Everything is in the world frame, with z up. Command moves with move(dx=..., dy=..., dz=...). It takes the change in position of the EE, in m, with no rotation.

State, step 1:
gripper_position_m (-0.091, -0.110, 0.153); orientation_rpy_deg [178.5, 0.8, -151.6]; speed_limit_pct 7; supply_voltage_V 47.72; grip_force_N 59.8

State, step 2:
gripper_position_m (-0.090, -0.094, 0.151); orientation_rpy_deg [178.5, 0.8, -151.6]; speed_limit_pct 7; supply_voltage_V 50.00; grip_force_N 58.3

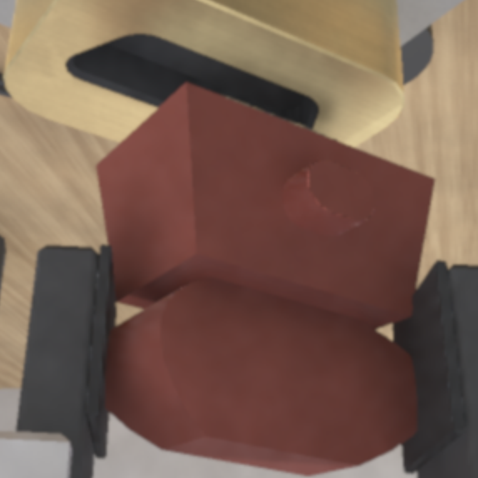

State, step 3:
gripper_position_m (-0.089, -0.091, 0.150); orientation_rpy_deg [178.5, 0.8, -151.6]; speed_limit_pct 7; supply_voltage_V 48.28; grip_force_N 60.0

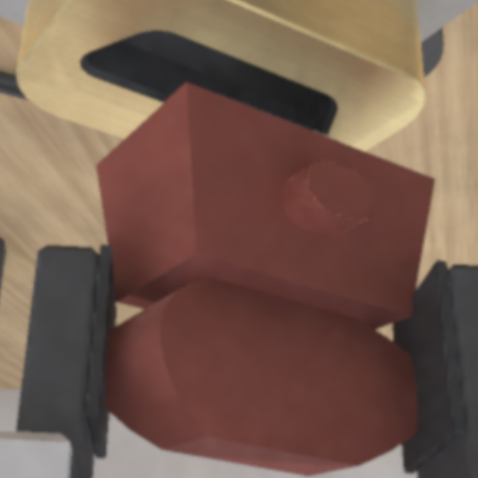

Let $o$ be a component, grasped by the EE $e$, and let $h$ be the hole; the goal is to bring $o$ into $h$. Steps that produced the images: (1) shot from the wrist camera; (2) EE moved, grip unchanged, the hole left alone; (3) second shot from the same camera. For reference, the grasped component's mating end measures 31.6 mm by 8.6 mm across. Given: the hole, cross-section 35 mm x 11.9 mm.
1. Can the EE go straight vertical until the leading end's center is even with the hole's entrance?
move(dx=0.000, dy=0.000, dz=-0.002)
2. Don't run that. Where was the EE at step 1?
(-0.091, -0.110, 0.153)
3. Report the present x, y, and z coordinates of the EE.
(-0.089, -0.091, 0.150)
